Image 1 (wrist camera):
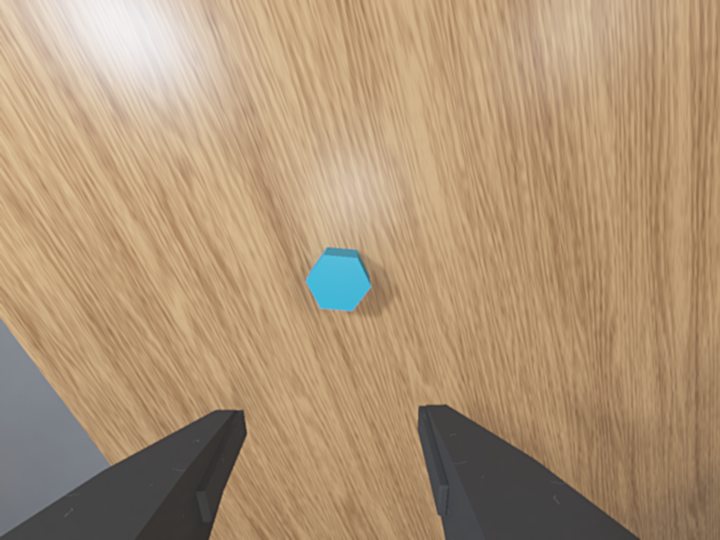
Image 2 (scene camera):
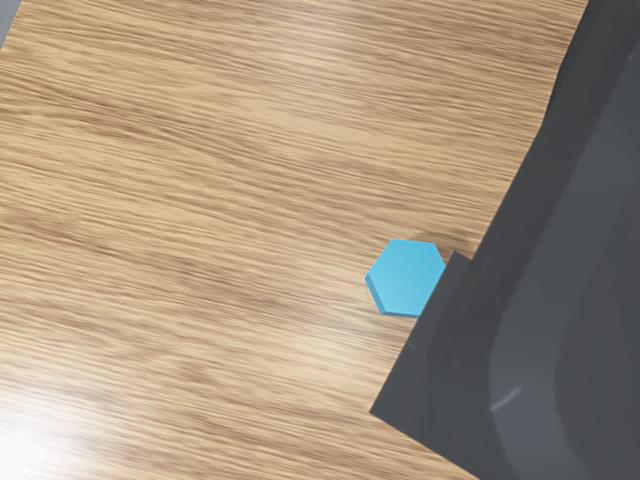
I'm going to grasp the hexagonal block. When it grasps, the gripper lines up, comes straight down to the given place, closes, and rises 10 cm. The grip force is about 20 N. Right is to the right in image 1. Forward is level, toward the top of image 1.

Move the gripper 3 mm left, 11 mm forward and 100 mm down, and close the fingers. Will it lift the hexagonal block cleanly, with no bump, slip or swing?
No
